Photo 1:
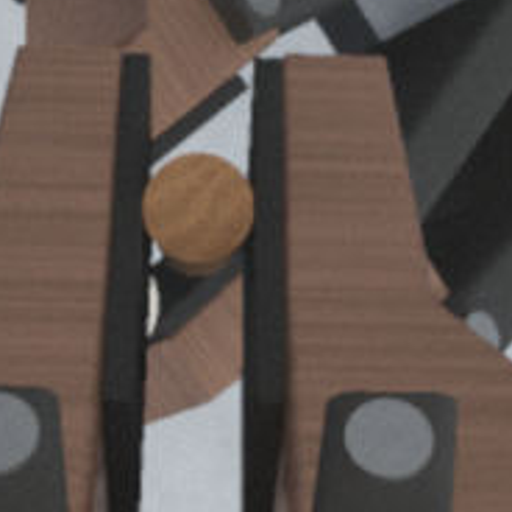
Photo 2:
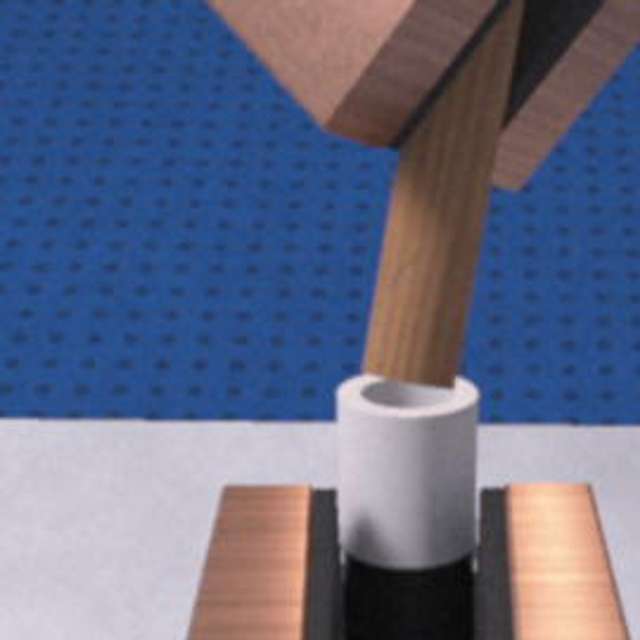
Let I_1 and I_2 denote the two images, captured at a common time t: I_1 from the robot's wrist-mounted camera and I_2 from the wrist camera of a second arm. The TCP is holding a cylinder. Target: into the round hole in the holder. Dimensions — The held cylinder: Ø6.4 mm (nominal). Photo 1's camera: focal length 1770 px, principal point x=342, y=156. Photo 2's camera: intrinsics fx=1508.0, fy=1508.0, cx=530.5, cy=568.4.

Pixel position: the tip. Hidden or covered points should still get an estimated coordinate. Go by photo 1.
x=197, y=235
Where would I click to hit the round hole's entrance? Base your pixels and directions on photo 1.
x=94, y=303
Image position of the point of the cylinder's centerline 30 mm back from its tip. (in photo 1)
x=198, y=215
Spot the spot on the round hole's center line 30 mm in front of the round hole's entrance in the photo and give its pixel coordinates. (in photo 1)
x=217, y=299
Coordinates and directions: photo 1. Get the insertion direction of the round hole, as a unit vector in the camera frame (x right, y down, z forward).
[-0.39, 0.08, 0.92]
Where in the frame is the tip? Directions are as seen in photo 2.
x=408, y=380
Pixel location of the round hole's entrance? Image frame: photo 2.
x=407, y=392
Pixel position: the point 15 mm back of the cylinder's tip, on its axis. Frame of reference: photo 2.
x=447, y=156
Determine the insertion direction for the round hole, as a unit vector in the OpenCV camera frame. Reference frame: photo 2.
[-0.03, 0.90, 0.43]
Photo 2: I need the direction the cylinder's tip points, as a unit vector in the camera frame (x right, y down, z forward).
[-0.19, 0.97, 0.17]
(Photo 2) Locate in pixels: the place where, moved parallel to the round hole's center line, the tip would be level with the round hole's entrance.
x=408, y=435
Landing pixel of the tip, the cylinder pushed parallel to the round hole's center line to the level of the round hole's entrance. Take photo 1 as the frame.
x=182, y=238
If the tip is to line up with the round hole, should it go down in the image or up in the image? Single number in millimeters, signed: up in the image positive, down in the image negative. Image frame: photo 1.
-5
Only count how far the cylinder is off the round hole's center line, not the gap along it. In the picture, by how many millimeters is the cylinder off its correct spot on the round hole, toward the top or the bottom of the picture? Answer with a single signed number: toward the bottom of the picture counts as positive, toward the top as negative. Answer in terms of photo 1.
-5 mm
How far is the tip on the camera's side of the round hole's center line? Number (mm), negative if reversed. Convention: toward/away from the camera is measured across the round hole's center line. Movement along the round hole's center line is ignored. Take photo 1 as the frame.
-8
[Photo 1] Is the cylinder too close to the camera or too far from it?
Too far
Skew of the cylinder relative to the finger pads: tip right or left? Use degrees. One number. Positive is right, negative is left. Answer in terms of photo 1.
0
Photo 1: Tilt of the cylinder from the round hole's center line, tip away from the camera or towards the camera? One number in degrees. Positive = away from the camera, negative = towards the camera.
18
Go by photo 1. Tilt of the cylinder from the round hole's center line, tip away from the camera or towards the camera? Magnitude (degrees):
Away, 18 degrees
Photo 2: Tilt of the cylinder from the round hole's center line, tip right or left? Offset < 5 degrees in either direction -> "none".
Left
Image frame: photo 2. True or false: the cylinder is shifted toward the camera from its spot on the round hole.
True
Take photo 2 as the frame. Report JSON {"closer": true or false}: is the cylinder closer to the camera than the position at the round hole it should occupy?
{"closer": true}
